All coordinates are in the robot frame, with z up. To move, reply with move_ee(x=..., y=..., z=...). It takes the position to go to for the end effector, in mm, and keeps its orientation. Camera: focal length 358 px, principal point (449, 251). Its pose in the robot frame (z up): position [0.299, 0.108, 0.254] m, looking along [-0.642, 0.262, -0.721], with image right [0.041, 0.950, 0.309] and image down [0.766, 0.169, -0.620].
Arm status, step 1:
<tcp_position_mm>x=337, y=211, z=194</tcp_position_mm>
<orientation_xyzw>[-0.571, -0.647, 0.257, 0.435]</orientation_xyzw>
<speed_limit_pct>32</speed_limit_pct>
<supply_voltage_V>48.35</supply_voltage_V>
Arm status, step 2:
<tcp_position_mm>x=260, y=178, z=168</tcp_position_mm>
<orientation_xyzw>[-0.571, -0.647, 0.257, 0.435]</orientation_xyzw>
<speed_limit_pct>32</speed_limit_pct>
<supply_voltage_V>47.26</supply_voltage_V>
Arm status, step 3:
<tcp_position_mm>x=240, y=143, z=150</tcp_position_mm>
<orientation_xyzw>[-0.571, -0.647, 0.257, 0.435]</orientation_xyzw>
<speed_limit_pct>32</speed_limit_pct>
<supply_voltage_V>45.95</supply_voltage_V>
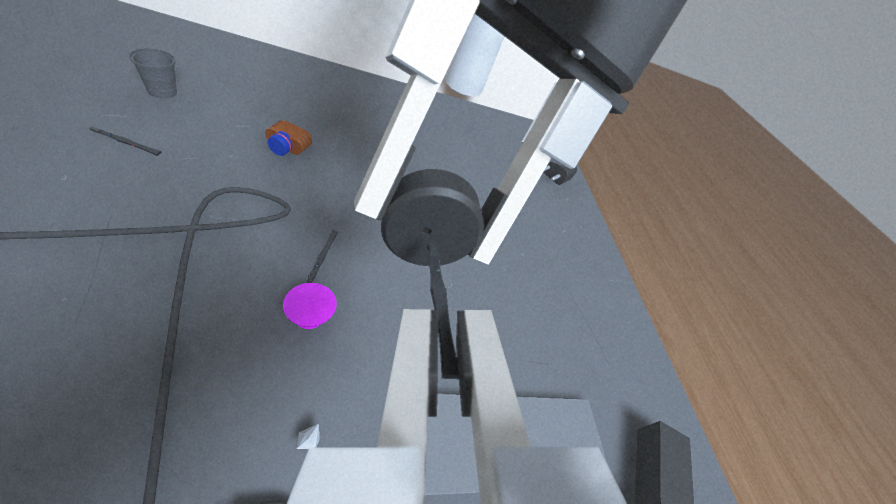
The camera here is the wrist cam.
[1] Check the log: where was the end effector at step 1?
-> x=337, y=211, z=194
